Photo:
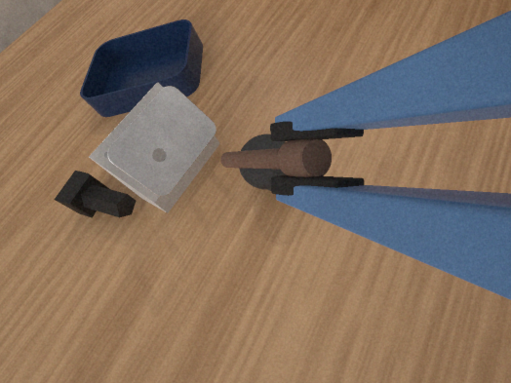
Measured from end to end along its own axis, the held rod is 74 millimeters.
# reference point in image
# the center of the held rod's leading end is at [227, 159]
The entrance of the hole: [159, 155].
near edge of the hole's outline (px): [152, 155]
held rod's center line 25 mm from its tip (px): [249, 159]
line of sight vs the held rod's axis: 23°
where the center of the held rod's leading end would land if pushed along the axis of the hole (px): [172, 160]
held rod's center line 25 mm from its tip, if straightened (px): [252, 159]
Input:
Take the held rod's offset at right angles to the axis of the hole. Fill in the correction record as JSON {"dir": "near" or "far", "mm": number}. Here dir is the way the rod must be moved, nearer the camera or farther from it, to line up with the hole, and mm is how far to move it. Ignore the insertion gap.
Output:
{"dir": "near", "mm": 9.1}
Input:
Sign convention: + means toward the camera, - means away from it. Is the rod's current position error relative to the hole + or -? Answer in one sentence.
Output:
The error is -.
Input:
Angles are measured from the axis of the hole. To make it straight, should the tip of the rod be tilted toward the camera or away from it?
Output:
The tip should be tilted 4° toward the camera.
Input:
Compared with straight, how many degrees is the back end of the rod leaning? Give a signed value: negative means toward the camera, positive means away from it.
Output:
-4°
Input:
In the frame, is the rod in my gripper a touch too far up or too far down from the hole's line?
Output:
down
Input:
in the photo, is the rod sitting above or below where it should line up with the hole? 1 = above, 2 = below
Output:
2
